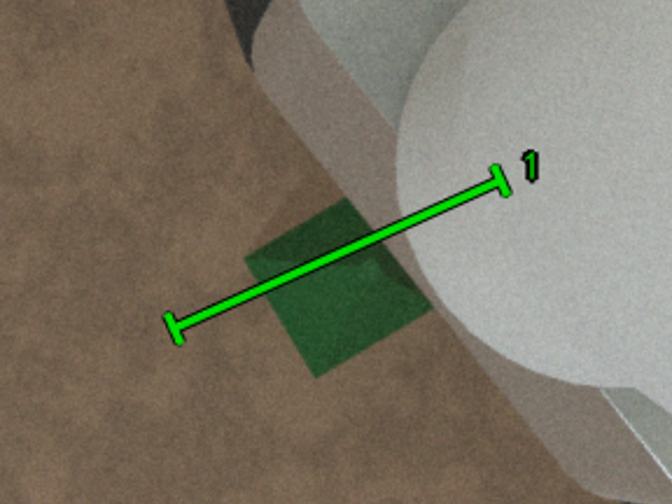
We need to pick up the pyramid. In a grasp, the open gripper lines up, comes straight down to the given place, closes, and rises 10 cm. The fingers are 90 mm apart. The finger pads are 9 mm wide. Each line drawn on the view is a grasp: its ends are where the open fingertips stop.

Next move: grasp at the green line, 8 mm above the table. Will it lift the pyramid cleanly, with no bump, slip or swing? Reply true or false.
true
